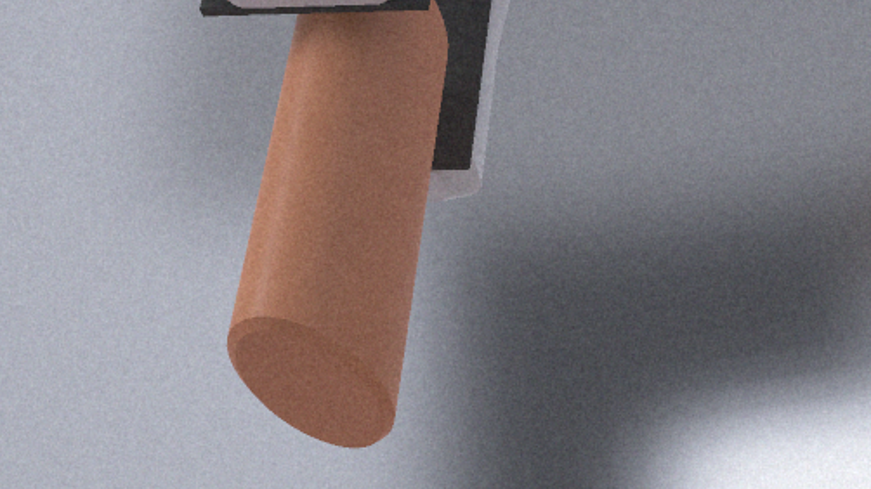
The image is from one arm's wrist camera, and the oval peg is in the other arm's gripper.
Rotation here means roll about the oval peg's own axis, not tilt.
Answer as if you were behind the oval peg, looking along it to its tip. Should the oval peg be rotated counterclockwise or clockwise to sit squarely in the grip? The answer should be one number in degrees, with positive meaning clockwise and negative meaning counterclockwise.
-9
